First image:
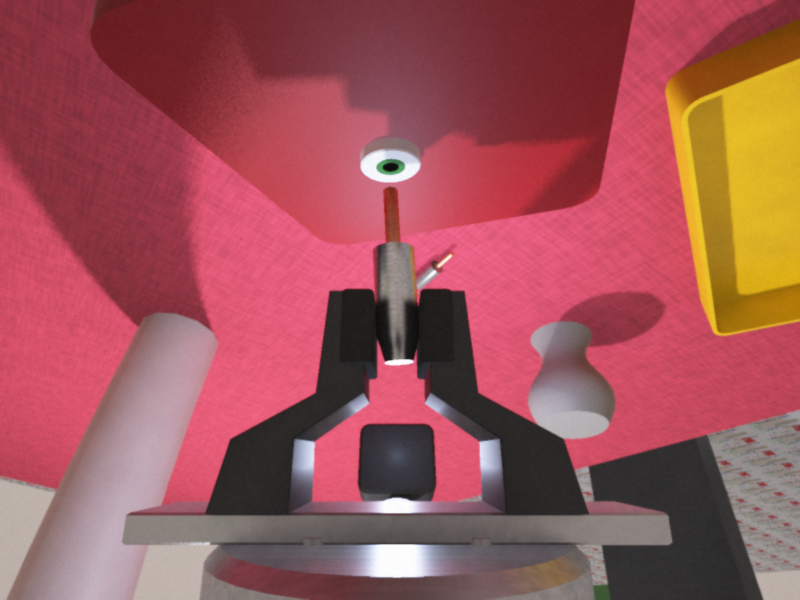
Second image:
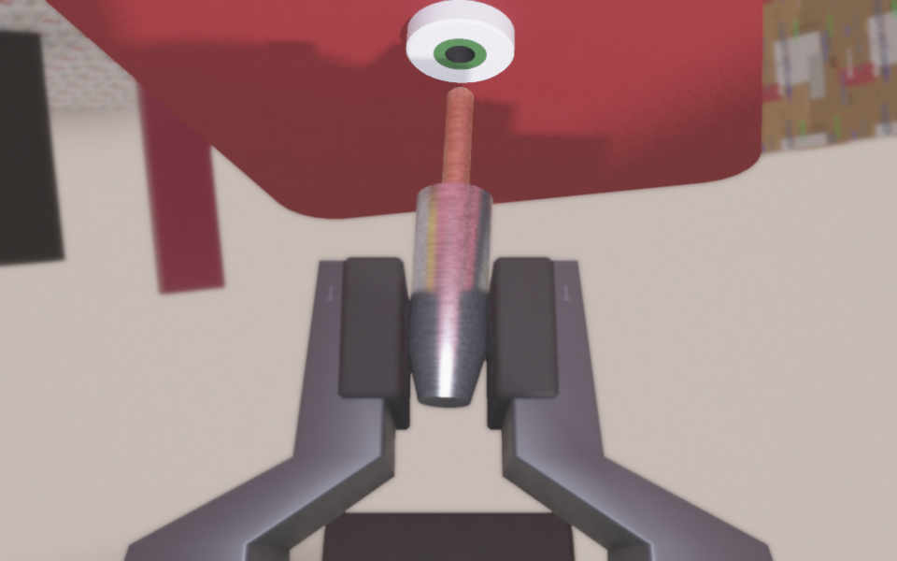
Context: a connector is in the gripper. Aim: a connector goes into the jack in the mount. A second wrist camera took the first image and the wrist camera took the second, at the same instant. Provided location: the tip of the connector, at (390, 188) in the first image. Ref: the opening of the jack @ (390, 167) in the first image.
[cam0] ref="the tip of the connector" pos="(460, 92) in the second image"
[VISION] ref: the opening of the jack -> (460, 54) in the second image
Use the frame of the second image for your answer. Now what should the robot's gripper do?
It's lined up and straight, so push it straight in.
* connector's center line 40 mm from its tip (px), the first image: (397, 331)
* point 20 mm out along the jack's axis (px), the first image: (393, 233)
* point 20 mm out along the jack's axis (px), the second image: (455, 171)
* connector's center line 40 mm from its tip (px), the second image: (447, 346)
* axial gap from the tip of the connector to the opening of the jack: 6.7 mm
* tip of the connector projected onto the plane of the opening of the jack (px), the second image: (462, 54)
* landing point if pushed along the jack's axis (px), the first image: (389, 167)
